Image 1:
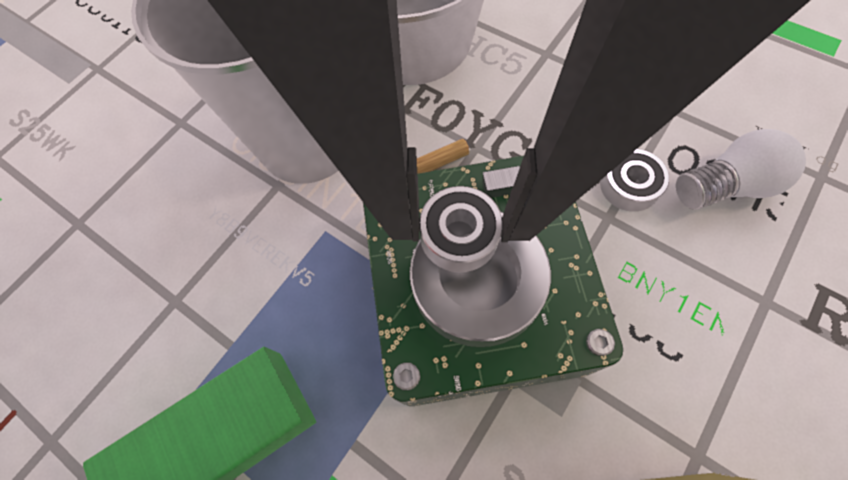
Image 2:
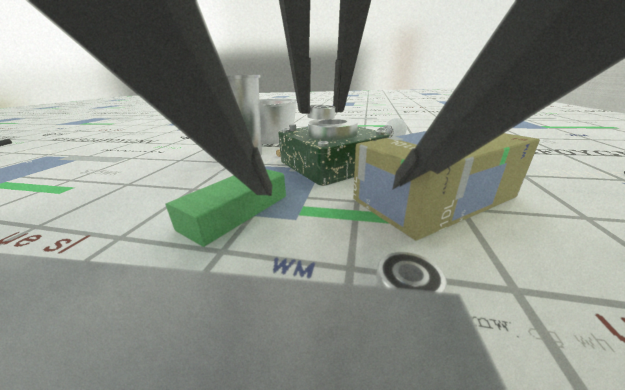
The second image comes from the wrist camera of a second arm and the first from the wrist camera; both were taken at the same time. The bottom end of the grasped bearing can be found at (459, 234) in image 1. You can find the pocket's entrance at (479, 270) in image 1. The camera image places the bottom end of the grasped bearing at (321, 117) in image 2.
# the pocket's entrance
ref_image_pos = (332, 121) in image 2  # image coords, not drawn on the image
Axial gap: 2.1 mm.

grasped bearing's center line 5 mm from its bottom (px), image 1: (460, 226)
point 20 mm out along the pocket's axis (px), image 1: (484, 238)
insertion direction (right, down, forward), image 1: [0.06, 0.38, 0.92]
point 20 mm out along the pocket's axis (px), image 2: (332, 89)
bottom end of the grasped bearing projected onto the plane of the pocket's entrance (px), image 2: (321, 120)
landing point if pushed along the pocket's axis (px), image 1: (459, 238)

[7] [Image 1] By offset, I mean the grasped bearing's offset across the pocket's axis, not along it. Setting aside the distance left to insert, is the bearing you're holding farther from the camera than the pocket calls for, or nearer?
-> Farther

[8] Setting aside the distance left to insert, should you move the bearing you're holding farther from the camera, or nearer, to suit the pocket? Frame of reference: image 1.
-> Nearer

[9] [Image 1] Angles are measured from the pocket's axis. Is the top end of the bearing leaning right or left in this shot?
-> Right.

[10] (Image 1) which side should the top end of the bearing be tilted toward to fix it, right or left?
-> left

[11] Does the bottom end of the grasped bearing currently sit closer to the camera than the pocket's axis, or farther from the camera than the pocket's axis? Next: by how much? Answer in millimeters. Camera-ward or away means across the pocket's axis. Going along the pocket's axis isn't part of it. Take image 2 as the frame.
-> farther, 5.7 mm
